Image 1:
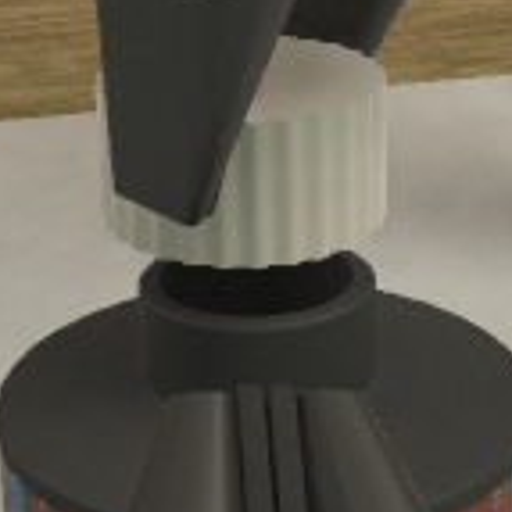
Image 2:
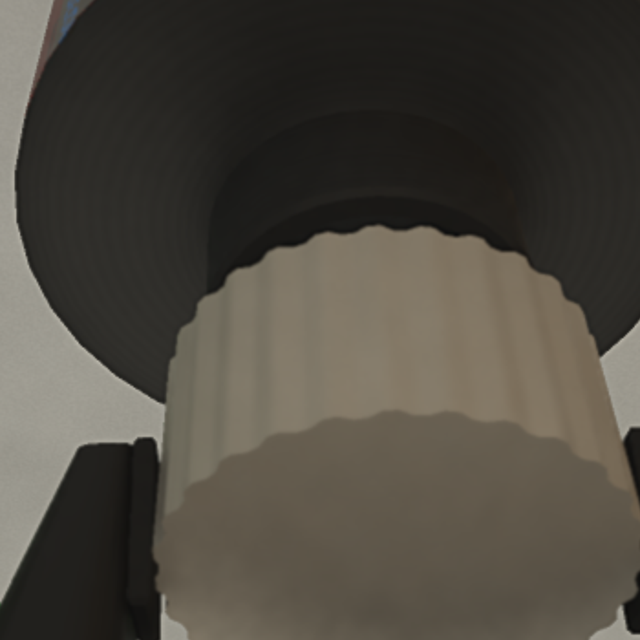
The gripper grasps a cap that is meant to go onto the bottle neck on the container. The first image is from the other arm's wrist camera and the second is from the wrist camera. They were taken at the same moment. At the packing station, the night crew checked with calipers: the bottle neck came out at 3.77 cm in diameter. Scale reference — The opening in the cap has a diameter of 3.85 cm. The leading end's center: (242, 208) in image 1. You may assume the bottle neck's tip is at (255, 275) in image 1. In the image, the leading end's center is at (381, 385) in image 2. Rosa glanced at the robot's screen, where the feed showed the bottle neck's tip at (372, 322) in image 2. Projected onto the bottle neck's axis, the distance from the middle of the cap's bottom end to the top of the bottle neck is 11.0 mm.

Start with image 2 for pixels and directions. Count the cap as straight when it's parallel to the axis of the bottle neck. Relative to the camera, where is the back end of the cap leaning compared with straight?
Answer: Away from the camera
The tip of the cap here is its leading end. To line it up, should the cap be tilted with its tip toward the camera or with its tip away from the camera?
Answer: Tilt it 2° with its tip away from the camera.
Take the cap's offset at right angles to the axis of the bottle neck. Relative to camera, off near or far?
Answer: Near
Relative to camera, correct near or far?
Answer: Far
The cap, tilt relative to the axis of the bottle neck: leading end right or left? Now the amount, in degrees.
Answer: Right, 2°
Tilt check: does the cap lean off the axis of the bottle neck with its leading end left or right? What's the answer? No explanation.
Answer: Right
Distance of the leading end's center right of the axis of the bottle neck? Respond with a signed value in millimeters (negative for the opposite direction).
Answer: 0
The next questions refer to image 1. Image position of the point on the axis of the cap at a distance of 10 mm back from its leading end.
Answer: (241, 148)
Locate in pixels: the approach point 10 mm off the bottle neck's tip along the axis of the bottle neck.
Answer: (252, 215)
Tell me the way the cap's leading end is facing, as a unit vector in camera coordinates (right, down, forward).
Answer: [0.04, 0.97, 0.24]
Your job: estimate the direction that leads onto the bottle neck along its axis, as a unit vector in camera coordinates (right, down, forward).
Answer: [0.06, 0.98, 0.21]
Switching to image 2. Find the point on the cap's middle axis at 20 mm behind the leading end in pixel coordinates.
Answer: (396, 554)
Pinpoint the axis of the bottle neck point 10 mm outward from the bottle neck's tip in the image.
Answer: (380, 389)
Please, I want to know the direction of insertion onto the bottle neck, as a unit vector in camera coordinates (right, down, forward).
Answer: [-0.02, -0.56, 0.83]
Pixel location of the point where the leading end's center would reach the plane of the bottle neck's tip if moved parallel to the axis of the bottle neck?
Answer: (373, 311)
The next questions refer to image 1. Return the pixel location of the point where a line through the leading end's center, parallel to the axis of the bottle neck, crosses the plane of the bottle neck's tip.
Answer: (246, 273)
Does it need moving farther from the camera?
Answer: No.
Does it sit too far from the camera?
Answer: Yes.
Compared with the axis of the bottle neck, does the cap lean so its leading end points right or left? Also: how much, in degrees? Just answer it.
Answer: Left, 1°
